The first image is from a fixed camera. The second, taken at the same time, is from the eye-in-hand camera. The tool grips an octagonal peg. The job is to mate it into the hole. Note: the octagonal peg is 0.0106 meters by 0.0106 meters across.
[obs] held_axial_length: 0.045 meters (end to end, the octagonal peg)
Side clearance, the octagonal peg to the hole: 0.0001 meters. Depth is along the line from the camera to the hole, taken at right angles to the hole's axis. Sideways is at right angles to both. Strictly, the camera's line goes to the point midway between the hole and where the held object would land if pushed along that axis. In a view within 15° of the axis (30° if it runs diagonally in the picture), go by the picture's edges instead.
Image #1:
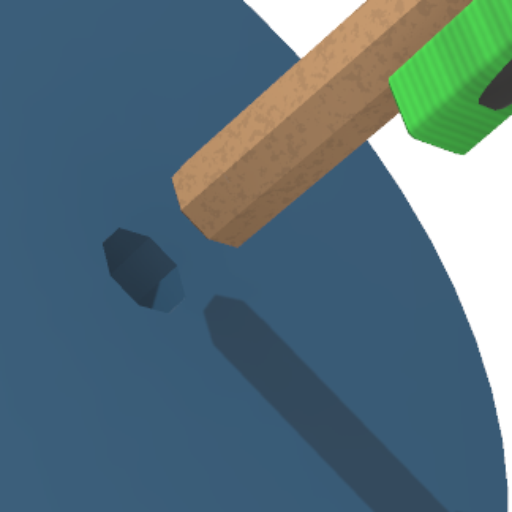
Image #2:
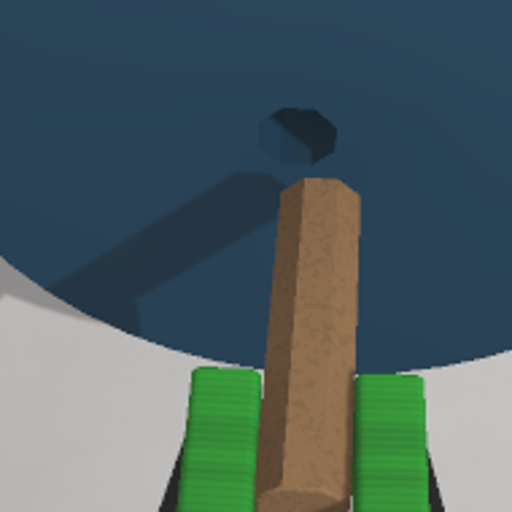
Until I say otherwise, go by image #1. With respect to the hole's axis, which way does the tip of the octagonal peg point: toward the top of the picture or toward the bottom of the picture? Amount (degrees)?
up, 2°

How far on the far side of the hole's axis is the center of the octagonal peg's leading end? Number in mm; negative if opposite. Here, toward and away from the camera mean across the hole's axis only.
5.1

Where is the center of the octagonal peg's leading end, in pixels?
(209, 206)

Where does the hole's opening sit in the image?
(144, 270)

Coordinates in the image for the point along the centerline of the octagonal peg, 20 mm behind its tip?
(331, 100)

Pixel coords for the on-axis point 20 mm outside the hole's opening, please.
(258, 164)

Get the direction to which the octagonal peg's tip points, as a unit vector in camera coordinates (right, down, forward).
[-0.67, 0.51, 0.55]

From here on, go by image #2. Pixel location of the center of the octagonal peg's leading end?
(320, 202)

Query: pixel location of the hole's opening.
(297, 137)

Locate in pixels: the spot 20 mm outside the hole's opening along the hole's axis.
(290, 247)

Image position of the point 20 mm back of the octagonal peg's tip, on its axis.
(312, 324)

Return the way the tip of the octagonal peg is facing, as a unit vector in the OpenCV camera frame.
[0.04, -0.70, 0.71]

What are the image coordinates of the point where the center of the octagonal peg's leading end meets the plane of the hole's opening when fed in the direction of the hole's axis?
(321, 156)

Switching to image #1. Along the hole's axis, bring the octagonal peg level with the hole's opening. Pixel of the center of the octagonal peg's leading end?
(161, 251)
